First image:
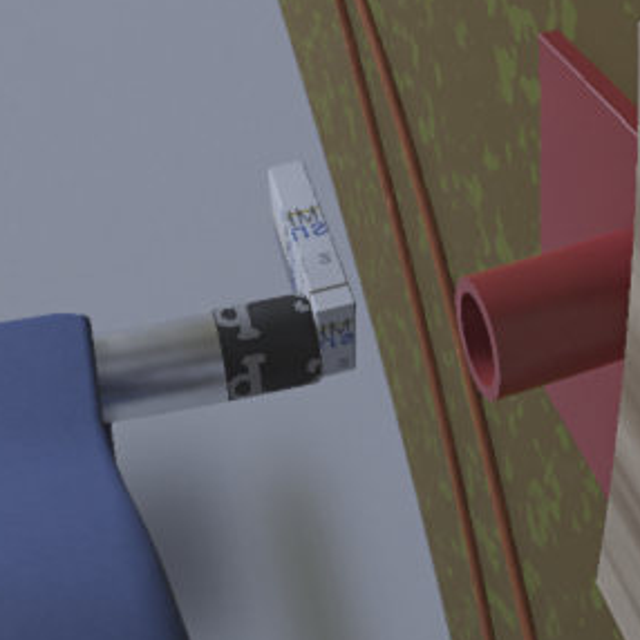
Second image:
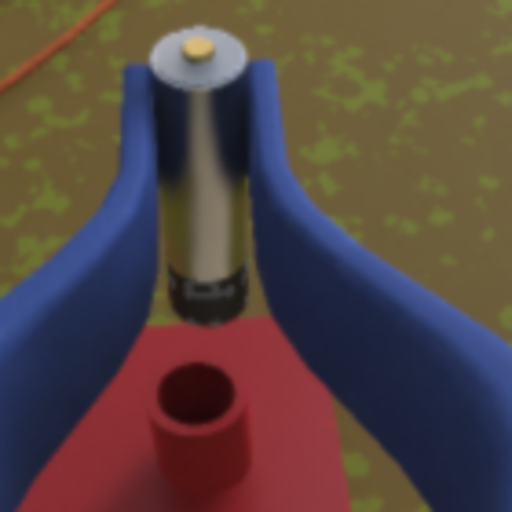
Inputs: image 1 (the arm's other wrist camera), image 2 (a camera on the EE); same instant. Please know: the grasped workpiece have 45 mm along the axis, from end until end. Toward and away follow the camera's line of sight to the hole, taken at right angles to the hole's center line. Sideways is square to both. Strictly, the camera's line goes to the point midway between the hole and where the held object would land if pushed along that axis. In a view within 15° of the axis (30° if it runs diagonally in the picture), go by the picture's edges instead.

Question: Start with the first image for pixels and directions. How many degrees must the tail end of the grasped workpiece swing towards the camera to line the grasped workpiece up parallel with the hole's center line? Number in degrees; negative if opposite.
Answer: -1.5

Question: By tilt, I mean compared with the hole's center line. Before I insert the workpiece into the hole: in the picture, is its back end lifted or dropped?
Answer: Lifted

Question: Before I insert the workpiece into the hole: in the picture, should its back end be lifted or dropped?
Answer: Dropped

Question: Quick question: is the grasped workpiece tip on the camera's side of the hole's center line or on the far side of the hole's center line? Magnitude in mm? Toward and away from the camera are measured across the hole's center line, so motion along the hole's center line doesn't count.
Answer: 0.7 mm to the far side

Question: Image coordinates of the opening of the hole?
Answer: (476, 339)

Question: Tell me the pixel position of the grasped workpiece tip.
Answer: (312, 336)

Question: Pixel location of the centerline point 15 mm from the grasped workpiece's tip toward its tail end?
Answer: (180, 363)

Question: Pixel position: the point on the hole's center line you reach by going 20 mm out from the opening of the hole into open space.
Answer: (305, 385)

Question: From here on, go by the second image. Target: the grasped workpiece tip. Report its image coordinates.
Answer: (208, 298)

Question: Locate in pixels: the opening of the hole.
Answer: (195, 393)

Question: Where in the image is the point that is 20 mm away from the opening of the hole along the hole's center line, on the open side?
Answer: (184, 315)

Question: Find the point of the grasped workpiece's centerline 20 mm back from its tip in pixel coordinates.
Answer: (204, 202)

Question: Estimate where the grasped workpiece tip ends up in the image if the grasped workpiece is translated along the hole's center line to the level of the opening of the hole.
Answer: (216, 369)

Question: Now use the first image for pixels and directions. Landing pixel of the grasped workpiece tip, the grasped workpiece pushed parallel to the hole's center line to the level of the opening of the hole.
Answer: (464, 296)

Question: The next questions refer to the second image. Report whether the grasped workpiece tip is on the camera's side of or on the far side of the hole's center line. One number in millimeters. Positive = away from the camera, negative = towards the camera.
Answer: 3.9

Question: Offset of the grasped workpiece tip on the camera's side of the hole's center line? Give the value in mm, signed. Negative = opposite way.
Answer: -3.9

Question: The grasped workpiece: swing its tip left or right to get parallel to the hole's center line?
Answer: Right

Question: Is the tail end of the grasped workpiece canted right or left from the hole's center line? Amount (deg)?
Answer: 2.2° right
